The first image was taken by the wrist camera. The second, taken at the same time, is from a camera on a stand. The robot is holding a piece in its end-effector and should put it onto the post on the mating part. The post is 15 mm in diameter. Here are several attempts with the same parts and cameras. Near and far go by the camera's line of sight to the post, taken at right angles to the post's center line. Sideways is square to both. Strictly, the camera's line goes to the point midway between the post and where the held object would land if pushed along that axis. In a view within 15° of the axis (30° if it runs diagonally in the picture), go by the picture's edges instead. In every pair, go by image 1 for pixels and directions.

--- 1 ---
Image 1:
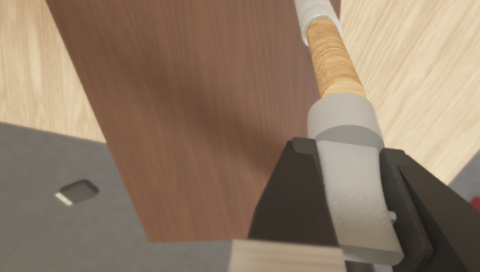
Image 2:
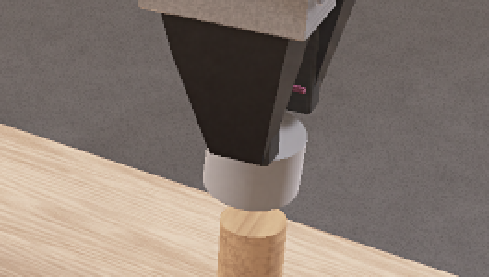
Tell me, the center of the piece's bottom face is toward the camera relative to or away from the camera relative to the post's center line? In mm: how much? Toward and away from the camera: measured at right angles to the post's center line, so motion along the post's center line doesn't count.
Toward, 2 mm
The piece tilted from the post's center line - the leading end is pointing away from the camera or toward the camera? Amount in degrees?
Toward, 3°

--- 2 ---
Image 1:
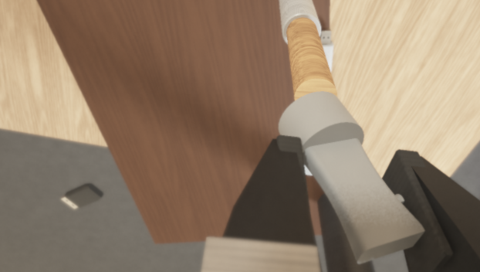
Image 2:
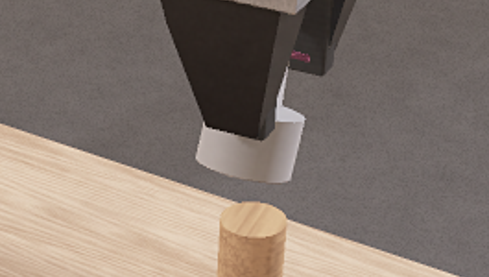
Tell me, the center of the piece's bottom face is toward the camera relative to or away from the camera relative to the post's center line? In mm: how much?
Toward, 3 mm
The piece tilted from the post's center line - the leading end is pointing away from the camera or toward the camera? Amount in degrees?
Toward, 10°
